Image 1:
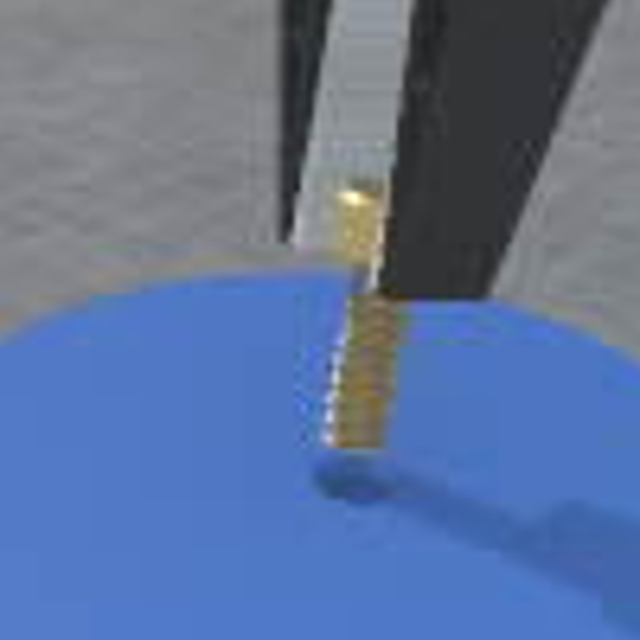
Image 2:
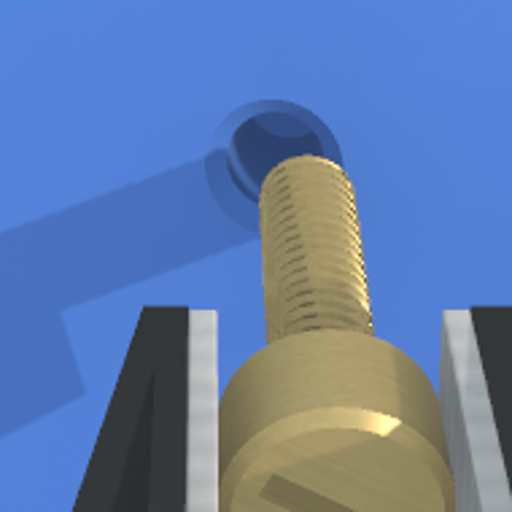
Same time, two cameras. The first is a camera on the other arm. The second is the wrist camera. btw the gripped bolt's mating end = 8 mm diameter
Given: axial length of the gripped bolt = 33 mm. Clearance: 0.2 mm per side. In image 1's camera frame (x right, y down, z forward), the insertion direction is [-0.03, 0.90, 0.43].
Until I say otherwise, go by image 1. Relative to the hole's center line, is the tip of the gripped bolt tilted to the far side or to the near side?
near side

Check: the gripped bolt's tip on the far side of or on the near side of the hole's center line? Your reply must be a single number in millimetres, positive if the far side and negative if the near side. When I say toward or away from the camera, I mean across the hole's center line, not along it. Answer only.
+2.9

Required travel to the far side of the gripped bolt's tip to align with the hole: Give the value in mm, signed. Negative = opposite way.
-2.9

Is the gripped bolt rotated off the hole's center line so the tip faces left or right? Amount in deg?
6 degrees left

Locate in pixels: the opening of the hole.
(357, 477)

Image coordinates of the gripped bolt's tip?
(351, 443)

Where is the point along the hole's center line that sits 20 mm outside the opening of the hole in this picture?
(368, 339)

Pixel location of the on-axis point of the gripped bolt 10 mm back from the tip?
(365, 369)

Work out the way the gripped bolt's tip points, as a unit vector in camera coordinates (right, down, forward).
[-0.16, 0.96, 0.23]

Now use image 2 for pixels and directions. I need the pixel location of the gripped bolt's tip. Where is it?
(306, 194)

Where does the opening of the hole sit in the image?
(273, 167)

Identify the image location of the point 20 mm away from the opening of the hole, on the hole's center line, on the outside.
(252, 277)

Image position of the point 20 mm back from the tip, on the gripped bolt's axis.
(323, 370)

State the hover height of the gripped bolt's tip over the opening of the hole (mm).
3.2

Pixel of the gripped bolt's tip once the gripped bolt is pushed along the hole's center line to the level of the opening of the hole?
(309, 179)

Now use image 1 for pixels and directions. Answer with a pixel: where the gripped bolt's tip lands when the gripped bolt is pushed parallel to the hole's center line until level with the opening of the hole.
(349, 464)

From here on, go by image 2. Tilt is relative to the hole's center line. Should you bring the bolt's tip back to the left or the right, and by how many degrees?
The right, 9°

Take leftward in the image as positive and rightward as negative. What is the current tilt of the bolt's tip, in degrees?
9°
